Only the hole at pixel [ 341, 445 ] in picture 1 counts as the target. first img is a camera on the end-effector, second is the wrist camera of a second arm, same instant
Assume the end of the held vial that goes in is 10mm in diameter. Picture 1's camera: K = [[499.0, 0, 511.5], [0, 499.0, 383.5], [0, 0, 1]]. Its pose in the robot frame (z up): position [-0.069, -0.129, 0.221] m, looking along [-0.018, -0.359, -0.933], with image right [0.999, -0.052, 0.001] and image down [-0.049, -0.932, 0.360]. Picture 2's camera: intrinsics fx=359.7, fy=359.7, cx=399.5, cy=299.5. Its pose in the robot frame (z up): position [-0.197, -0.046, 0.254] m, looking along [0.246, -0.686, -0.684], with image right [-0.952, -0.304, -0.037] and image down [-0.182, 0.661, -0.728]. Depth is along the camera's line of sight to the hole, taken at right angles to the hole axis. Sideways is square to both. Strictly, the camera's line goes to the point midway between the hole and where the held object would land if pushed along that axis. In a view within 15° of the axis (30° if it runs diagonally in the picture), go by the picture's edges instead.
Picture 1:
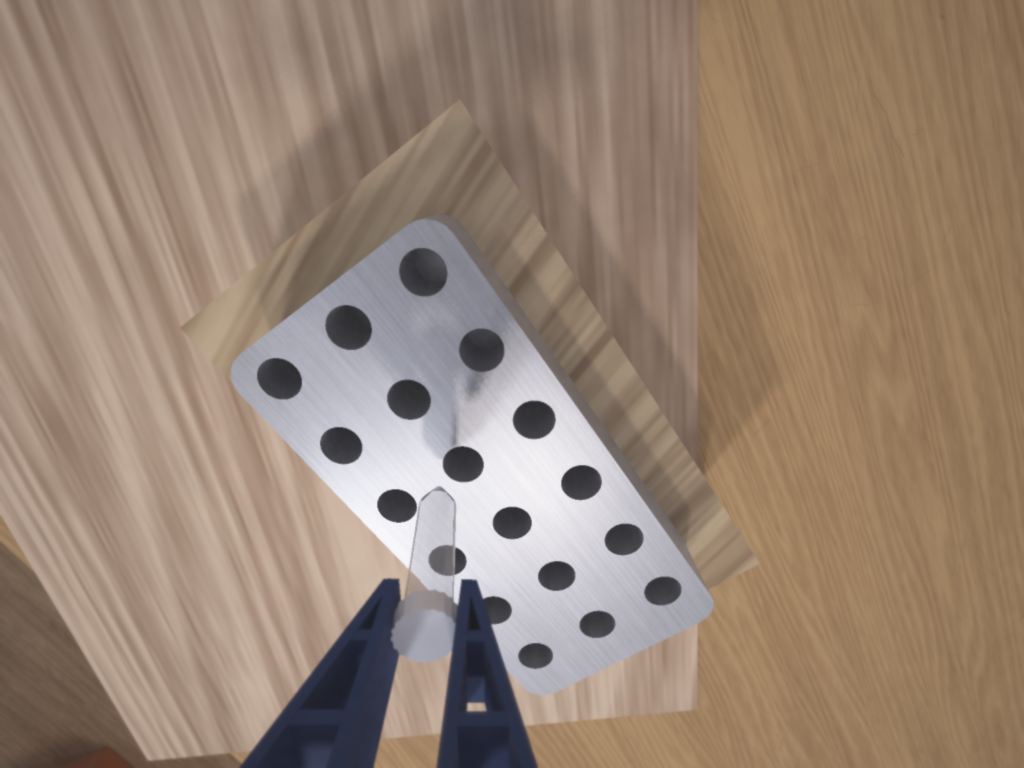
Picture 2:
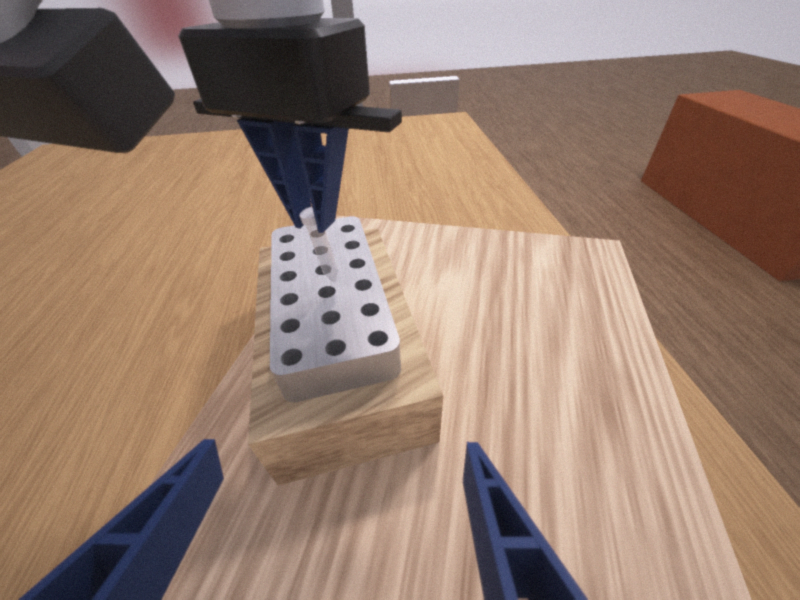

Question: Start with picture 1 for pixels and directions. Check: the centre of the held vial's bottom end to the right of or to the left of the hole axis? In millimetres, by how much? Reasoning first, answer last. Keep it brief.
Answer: Leading end at (439,489), hole at (341,445)
Gap along the axis ≈ 9.4 mm
Pushed straight in, it lands at (443,472)
Its miss has a component of 104.0 px to the right
Scale that way ≈ 3.41 px/mm
Offset = 104.0 / 3.41 = 30.5 mm
=> Right, 30.5 mm

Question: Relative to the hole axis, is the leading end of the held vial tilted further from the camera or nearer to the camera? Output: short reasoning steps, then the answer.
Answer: Leading end at (439,489)
50 mm back along its center line: (426,627)
If it were straight, that would be at (403,637)
The difference has a component of 15.8 px nearer to the camera
At about 4.11 px/mm, that's 15.8 / 4.11 = 3.8 mm
Its back end leans asin(3.8 / 50) = 4° that way, so its leading end points further from the camera
=> Further

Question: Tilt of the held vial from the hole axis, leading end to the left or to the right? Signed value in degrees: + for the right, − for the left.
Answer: -4
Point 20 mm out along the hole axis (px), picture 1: (316,483)
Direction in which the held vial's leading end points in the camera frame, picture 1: [-0.09, -0.32, 0.94]
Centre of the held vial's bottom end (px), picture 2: (334,280)
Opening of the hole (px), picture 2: (370,309)
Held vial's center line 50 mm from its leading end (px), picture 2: (311,215)
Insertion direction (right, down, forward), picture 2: [0.04, 0.73, 0.68]
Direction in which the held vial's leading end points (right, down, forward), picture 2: [0.14, 0.72, 0.69]
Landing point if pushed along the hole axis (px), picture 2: (336,291)
